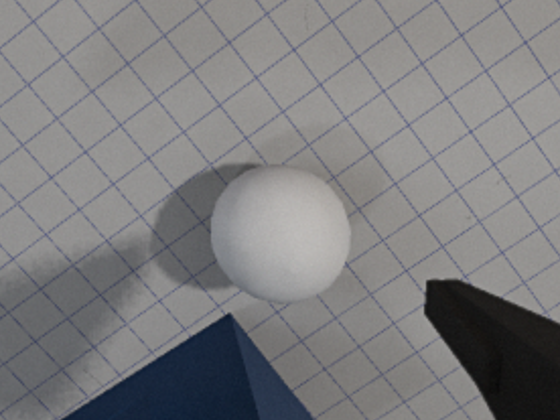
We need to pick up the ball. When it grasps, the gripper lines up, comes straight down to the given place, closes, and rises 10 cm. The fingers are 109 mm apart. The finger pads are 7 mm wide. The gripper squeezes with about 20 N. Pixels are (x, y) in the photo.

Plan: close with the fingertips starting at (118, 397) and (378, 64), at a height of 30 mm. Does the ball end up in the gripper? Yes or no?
No
